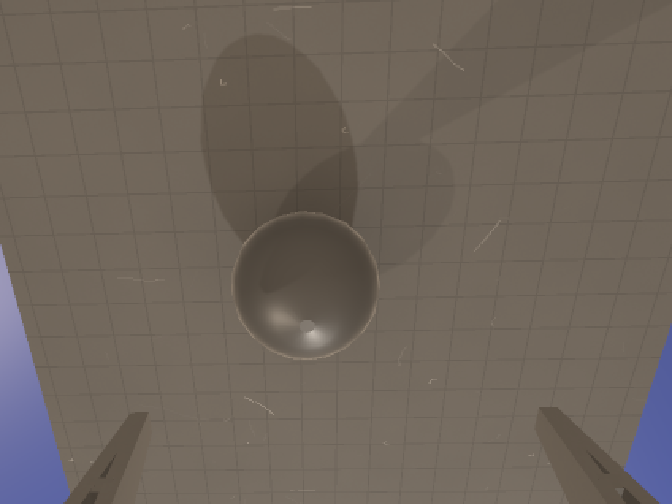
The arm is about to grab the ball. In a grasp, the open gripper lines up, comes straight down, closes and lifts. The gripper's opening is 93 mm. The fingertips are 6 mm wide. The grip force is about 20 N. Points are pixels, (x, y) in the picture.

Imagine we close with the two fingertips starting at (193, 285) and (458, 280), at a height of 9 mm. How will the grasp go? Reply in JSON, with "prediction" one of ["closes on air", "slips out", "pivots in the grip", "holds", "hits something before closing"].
{"prediction": "holds"}
